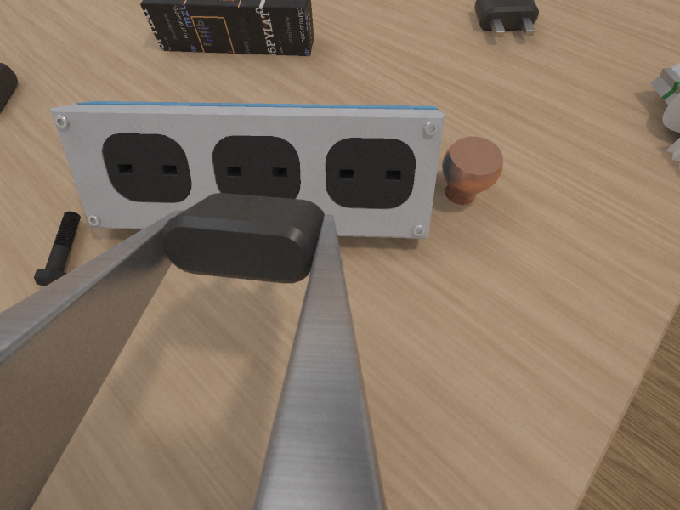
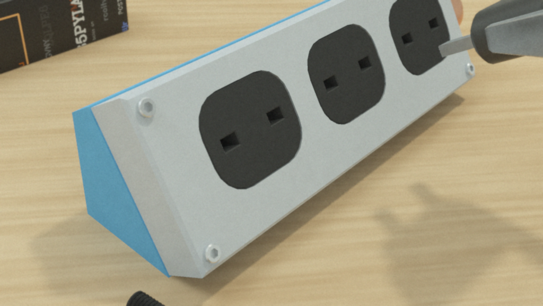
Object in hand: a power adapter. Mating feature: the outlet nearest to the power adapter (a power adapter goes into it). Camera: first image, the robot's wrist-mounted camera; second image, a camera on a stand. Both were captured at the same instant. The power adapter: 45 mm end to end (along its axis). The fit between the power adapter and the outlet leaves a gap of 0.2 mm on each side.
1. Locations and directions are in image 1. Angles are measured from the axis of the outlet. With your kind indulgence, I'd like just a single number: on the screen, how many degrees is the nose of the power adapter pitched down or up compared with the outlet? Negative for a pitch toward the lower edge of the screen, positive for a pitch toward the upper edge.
-2.8°

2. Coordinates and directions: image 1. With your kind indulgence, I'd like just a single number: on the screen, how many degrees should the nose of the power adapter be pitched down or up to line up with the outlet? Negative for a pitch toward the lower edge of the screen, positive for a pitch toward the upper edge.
+2.8°

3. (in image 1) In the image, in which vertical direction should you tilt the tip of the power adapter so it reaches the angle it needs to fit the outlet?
Up

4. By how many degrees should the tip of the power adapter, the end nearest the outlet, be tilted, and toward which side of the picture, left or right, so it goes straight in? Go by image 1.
3.8° to the left

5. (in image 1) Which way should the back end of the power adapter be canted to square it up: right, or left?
It should be canted right.

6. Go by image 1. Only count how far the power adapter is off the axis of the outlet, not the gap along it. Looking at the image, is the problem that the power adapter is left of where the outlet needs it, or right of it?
It's right of it.

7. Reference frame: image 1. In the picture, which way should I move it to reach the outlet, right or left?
left

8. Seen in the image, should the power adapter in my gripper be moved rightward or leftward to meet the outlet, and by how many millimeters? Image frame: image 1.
Leftward, 18.4 mm

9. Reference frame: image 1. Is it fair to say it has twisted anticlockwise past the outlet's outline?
No

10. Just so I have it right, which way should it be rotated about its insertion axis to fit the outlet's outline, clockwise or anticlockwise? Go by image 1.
Anticlockwise

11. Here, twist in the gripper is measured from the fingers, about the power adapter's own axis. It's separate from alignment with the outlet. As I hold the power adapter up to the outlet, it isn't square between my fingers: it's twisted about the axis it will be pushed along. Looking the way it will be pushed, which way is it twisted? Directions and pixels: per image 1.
Clockwise

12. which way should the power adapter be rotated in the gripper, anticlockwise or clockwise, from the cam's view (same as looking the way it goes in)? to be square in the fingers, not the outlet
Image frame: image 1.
anticlockwise

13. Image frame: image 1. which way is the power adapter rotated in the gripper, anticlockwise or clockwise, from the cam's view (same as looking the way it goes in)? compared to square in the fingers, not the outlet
clockwise

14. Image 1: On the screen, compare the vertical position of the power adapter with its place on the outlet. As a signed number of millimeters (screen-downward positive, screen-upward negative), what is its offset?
+2.1 mm
